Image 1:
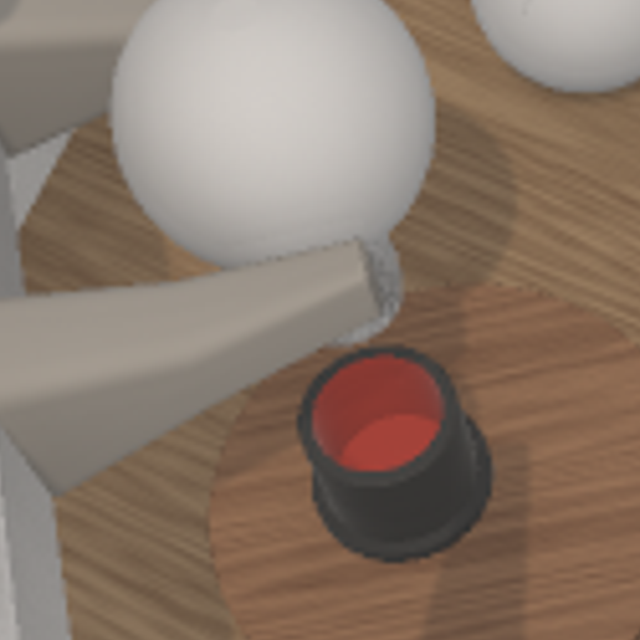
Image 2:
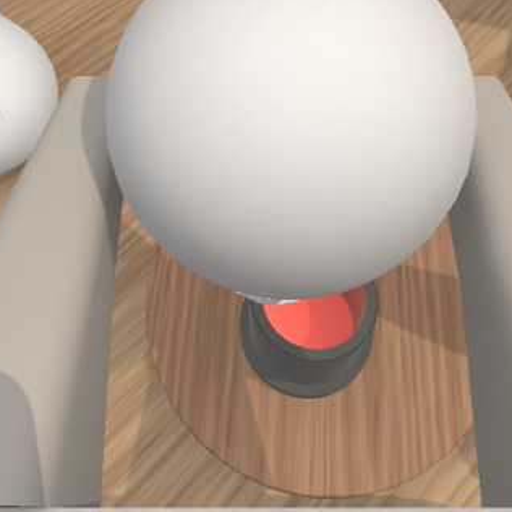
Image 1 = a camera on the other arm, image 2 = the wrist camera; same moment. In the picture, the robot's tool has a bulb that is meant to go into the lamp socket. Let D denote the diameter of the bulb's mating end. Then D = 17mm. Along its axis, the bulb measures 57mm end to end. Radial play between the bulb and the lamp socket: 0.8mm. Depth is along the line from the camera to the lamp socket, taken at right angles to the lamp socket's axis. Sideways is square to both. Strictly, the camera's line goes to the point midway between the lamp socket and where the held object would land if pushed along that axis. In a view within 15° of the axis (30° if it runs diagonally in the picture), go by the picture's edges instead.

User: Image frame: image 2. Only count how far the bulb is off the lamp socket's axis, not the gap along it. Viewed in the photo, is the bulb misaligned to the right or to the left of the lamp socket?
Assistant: Left

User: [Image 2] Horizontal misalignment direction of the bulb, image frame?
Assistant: left

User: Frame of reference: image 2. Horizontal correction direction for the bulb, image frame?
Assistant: right
